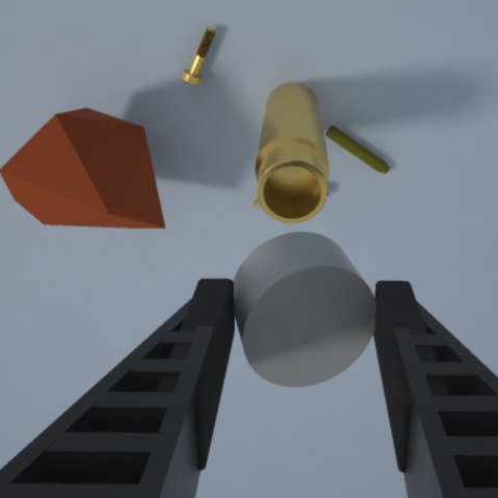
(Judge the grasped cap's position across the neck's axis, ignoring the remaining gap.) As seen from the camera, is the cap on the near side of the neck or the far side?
far
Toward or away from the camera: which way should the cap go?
Toward the camera
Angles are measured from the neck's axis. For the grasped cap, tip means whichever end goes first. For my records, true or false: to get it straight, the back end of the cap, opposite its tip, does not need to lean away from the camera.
False
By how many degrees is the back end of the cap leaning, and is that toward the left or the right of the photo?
15°, toward the right.
